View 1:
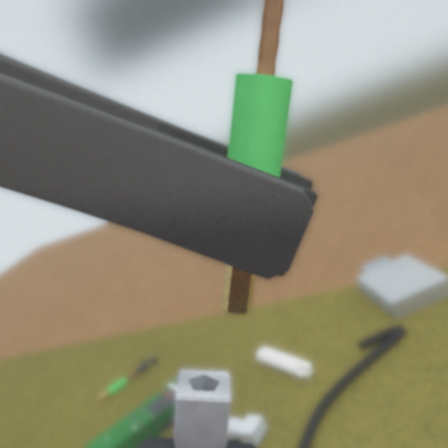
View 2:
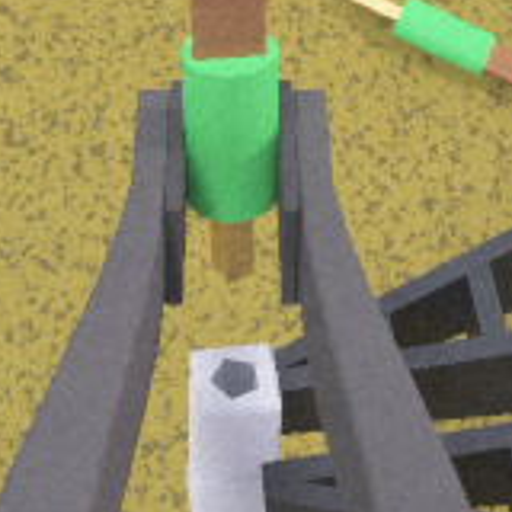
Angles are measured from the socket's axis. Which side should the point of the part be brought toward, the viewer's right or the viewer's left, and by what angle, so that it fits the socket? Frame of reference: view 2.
The viewer's left, 2°
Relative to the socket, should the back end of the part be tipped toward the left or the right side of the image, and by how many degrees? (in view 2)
Toward the right side, 2 degrees
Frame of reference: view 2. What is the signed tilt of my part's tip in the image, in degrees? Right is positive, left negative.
2°
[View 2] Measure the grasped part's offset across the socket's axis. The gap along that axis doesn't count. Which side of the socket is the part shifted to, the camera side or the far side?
The far side, 3.9 mm.
